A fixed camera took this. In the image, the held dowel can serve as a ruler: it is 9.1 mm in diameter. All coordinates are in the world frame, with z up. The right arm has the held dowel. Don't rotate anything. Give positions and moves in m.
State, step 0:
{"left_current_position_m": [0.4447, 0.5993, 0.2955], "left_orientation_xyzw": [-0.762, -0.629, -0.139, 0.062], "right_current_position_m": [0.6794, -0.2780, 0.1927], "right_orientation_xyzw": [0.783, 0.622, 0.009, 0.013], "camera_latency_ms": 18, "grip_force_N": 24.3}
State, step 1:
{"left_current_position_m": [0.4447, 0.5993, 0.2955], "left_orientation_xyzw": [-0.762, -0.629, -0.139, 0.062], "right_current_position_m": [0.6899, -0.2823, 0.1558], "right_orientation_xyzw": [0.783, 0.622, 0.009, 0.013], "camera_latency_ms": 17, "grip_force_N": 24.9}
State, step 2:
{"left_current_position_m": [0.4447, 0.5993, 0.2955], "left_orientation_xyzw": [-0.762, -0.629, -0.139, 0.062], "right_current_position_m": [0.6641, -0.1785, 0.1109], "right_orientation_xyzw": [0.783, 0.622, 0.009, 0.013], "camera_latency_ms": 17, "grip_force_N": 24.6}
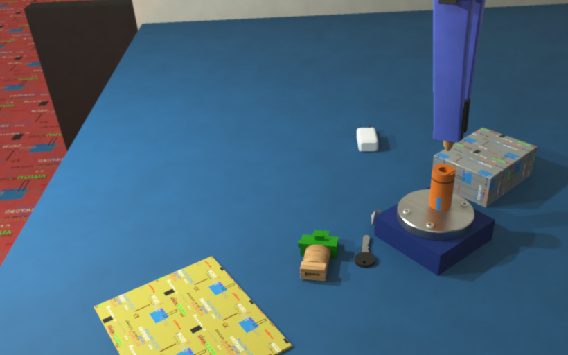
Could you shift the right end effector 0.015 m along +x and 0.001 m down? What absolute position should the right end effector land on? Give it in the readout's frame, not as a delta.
[0.6791, -0.1785, 0.1099]
